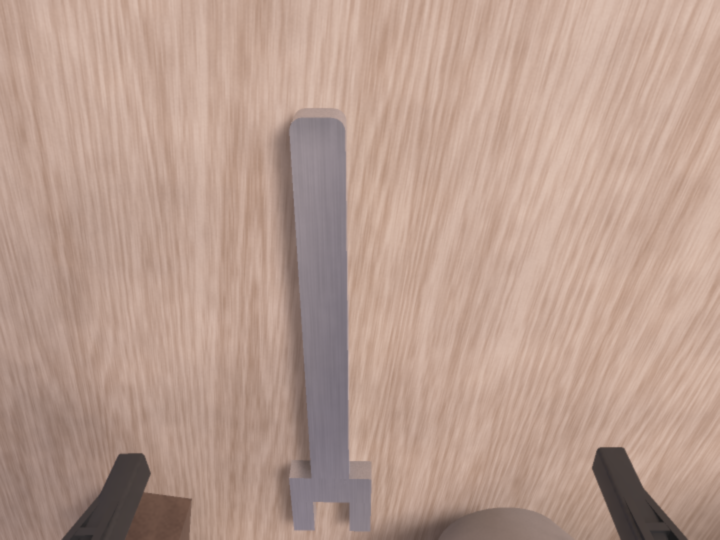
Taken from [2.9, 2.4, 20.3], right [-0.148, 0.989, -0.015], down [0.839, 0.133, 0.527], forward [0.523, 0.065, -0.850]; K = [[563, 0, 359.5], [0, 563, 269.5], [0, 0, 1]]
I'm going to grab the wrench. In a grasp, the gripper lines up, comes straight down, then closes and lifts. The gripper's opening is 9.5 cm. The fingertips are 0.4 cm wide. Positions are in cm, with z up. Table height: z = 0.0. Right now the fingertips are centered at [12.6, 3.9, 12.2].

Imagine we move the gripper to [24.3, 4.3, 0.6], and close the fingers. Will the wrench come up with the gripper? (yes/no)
yes

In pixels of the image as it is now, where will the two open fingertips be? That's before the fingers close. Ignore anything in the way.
[245, 427] and [435, 424]

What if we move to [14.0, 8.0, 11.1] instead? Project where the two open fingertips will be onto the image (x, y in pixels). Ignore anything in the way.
[333, 480] and [718, 475]

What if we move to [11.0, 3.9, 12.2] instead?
[144, 408] and [623, 401]

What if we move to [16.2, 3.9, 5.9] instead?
[215, 380] and [492, 375]

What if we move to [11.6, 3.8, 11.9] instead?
[145, 418] and [599, 411]
